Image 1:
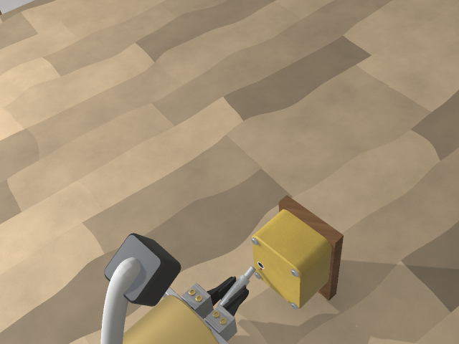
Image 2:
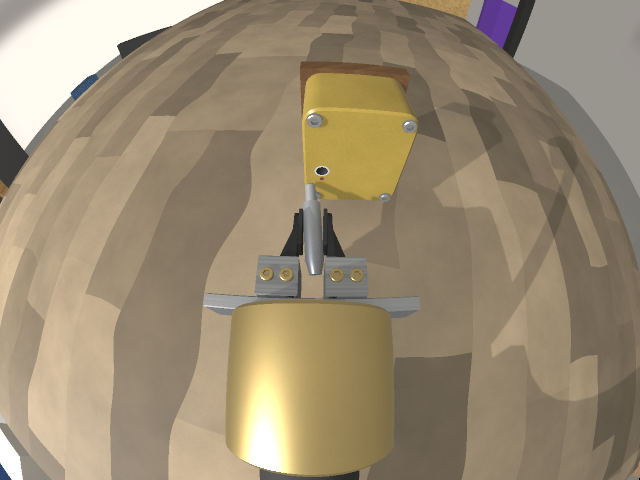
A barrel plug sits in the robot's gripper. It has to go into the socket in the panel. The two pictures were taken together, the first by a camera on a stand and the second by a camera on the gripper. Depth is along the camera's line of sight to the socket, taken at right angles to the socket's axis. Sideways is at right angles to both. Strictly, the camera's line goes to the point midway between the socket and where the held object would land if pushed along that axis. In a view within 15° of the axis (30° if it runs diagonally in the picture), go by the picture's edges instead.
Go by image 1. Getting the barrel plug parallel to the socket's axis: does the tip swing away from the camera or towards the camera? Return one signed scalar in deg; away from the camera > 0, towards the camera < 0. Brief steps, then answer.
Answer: If it were straight, the barrel plug would be seen about 70° from end-on
It's seen about 80° from end-on
Its tail end leans 80 - 70 = 10° away from the camera, so its tip points towards the camera
So: 10

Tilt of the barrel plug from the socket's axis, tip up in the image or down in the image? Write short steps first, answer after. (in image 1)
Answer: Tip at (253, 267)
30 mm back along its center line: (231, 296)
If it were straight, that would be at (228, 291)
The difference has a component of 5.8 px down in the image
At about 1.24 px/mm, that's 5.8 / 1.24 = 4.7 mm
Its tail end leans asin(4.7 / 30) = 9° that way, so its tip points up in the image
So: Up

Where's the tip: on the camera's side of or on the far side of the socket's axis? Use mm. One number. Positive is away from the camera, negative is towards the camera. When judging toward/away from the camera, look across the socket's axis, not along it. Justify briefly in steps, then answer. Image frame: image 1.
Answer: Image 1: tip at (253, 267), socket at (260, 265)
Image 2: tip at (310, 184), socket at (322, 171)
Let g be the gap along the axis, d the offset away from image 1's camera, and s the offset downward in image 1
s ≈ -2.4 mm
In image 1 it looks 5.9 mm out along the axis: 0.94 g + 0.35 d = 5.9
In image 2 it looks -6.3 mm across the axis (right is positive): -0.43 d + 0.9 s = -6.3
Solving: g = 2.7 mm, d = 9.6 mm
So: 9.6
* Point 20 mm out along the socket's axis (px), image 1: (243, 280)
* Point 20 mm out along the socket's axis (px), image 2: (322, 202)
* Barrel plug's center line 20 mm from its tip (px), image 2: (312, 220)
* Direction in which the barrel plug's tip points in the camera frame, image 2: [-0.06, -0.96, 0.28]
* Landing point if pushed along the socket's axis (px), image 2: (310, 180)
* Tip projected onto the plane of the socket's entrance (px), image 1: (256, 265)
